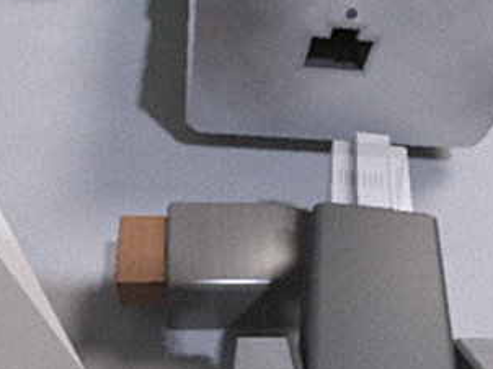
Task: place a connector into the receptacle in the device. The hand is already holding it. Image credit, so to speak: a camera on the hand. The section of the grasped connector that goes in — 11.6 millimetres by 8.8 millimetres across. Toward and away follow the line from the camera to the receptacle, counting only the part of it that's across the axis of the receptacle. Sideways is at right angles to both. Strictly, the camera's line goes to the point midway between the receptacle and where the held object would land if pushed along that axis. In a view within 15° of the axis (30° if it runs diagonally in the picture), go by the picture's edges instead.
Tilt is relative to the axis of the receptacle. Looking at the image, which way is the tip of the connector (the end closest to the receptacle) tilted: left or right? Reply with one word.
right

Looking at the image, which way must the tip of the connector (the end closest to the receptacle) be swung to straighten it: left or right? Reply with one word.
left

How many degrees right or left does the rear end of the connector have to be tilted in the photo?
8° right.

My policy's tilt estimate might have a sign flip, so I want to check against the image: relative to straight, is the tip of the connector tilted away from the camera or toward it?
The tip is tilted away from the camera.

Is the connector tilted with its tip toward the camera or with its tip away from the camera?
It's tilted 4° with its tip away from the camera.

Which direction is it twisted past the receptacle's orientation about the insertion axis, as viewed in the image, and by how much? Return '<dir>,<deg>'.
counterclockwise,5

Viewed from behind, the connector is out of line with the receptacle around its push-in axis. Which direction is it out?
Counterclockwise

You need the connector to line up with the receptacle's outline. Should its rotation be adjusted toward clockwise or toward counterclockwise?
It should be adjusted toward clockwise.

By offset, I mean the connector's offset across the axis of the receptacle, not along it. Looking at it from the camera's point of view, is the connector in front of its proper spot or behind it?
behind

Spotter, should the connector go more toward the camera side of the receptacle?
Yes

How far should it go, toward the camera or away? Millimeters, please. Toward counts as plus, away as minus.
+4.4 mm
